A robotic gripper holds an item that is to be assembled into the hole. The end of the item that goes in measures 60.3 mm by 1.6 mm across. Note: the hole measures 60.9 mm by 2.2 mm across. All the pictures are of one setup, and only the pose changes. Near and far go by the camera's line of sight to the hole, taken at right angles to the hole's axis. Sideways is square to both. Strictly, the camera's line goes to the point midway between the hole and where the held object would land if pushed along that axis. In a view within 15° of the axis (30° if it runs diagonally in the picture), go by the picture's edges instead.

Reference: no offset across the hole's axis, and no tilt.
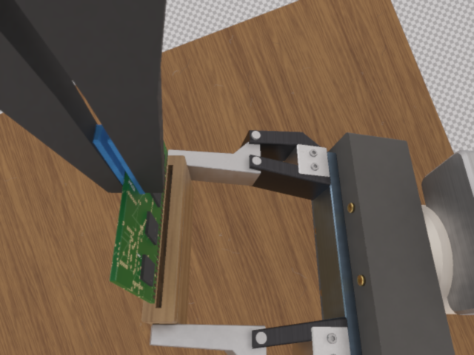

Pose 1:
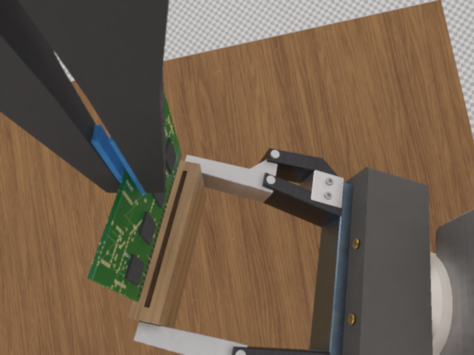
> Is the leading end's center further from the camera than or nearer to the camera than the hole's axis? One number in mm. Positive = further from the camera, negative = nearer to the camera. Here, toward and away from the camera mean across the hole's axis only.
0

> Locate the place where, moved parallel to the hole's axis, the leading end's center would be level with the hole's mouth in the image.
(167, 233)

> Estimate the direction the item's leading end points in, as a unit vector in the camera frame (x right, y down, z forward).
[0.00, 0.42, 0.91]

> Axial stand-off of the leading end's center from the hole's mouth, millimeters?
16 mm

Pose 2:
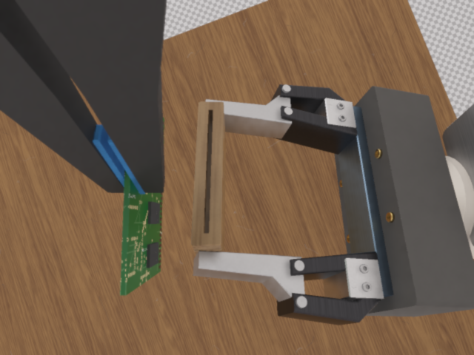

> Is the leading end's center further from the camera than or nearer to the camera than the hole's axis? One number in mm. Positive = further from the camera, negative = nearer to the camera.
-11

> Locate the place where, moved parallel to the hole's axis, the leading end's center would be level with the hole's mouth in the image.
(165, 203)

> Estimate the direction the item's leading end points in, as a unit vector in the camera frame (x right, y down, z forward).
[-0.01, 0.12, 0.99]

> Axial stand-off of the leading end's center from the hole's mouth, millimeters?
12 mm

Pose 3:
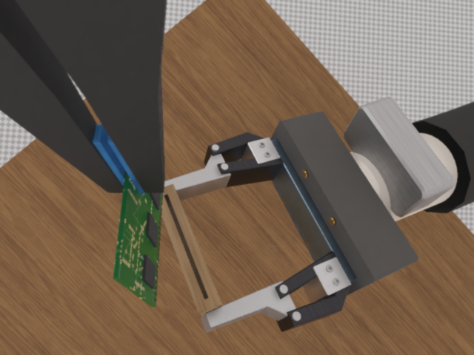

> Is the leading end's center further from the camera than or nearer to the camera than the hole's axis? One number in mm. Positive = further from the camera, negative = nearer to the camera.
-5

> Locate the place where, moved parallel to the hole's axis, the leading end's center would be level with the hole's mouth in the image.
(179, 257)

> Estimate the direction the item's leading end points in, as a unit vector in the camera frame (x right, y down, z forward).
[-0.01, 0.46, 0.89]

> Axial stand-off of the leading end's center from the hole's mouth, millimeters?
54 mm

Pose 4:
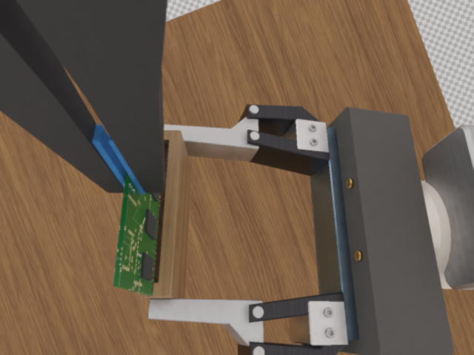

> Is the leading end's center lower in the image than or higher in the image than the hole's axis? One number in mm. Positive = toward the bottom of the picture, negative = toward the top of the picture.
5

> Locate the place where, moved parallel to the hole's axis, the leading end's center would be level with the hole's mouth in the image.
(160, 218)

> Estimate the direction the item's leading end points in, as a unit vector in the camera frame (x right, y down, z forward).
[-0.03, 0.35, 0.94]

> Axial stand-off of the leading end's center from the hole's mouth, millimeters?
6 mm

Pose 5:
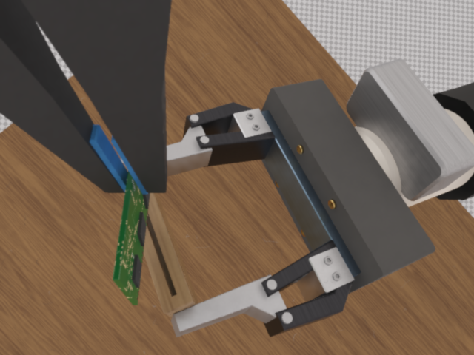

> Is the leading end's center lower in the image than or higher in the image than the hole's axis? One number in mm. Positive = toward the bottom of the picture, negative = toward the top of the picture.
3

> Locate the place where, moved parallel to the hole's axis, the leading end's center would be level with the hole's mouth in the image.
(153, 235)

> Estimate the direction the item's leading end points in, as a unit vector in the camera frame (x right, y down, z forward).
[-0.14, 0.44, 0.89]

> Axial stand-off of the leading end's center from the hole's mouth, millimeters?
16 mm

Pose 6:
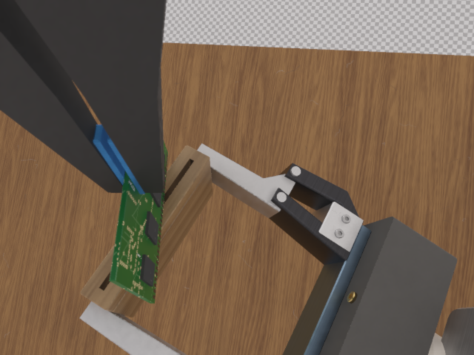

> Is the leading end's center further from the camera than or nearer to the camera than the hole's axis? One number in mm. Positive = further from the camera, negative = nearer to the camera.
-3

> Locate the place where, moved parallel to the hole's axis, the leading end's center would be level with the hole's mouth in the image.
(160, 222)

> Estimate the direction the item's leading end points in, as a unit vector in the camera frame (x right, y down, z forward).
[0.00, 0.42, 0.91]

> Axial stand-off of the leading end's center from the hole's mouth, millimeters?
1 mm

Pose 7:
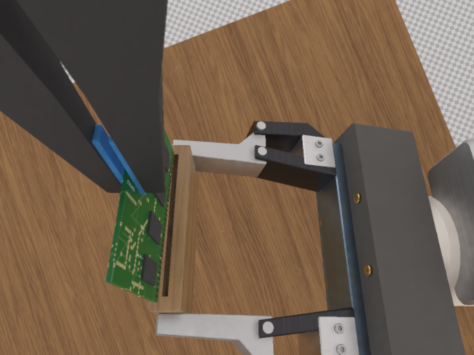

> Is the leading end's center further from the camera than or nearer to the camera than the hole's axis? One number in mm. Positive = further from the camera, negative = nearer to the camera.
-3

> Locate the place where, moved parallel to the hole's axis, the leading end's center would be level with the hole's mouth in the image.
(168, 227)

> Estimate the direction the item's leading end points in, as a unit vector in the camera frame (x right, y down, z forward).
[0.04, 0.42, 0.91]

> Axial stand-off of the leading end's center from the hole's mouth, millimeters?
8 mm
